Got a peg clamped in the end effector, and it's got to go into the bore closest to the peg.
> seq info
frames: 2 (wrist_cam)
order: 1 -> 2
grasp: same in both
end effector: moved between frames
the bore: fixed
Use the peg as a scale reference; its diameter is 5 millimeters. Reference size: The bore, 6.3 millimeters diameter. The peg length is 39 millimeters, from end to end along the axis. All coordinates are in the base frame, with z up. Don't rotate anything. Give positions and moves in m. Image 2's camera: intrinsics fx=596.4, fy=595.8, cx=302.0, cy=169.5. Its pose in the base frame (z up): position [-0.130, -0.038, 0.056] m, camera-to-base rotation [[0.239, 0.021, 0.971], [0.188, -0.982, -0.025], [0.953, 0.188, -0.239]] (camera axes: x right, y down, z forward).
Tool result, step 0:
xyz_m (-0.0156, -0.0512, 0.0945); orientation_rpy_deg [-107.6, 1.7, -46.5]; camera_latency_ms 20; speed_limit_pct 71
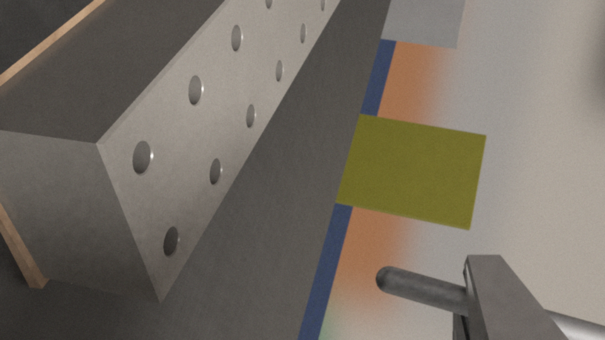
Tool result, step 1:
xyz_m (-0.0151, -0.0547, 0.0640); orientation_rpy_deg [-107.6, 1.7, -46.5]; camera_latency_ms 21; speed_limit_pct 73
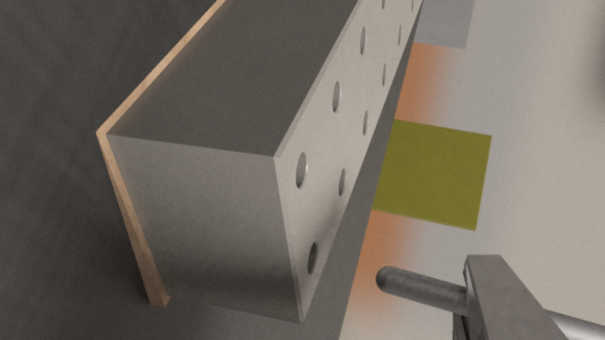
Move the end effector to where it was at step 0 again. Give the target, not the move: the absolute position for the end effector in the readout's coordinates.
(-0.0156, -0.0512, 0.0945)
